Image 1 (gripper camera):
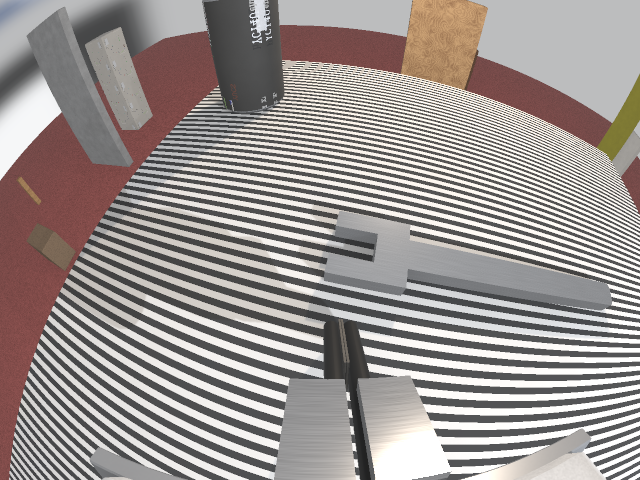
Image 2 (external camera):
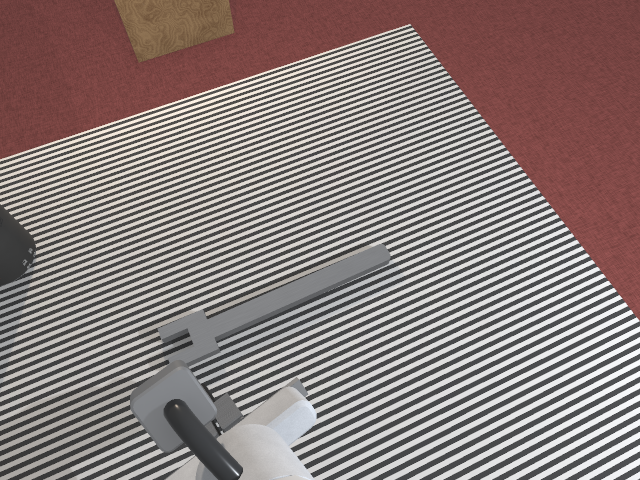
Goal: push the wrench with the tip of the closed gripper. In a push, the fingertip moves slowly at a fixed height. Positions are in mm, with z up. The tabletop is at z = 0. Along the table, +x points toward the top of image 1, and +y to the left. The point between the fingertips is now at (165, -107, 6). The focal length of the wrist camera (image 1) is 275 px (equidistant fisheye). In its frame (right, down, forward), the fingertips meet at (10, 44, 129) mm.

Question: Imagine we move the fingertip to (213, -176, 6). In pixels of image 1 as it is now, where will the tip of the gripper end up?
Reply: (448, 247)

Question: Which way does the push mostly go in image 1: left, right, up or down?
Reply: right

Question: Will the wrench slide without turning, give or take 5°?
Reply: No
